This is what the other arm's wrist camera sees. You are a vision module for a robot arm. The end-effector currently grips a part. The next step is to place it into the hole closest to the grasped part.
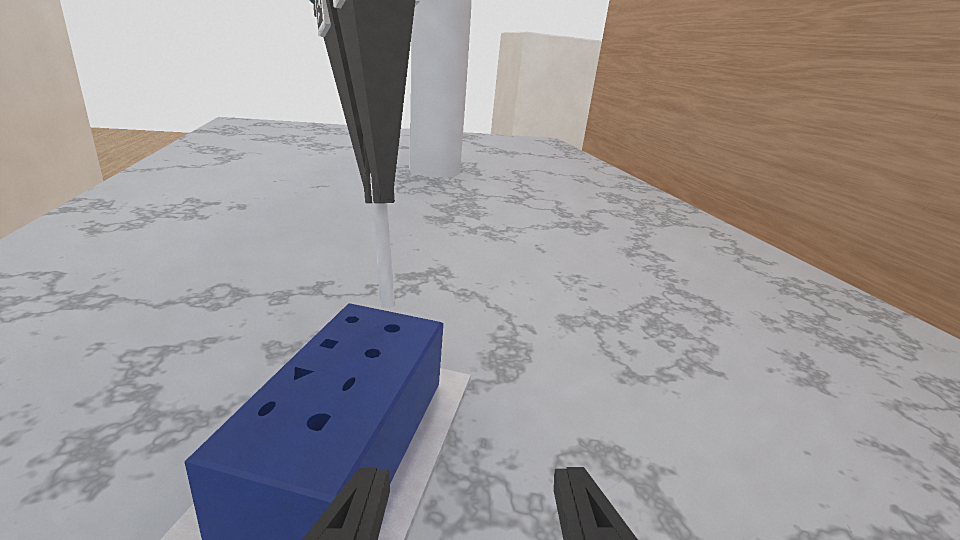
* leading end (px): (387, 306)
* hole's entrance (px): (392, 328)
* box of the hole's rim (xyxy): [384, 323, 400, 332]
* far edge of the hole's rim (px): (392, 323)
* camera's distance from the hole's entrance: 23.0 cm
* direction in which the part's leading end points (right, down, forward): [0.05, 0.99, 0.17]
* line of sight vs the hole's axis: 58°
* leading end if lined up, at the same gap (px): (392, 311)
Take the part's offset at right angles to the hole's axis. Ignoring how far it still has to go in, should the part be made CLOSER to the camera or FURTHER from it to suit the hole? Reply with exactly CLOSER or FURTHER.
CLOSER
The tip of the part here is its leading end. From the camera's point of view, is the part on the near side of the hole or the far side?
The far side.
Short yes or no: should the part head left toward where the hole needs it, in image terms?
No
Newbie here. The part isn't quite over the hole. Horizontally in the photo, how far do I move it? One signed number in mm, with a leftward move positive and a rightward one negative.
-2.2 mm
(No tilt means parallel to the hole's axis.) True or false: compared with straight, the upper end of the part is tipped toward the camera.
False
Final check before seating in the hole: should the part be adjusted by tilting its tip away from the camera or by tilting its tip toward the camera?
It should be adjusted by tilting its tip 16° away from the camera.
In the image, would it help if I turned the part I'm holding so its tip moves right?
No
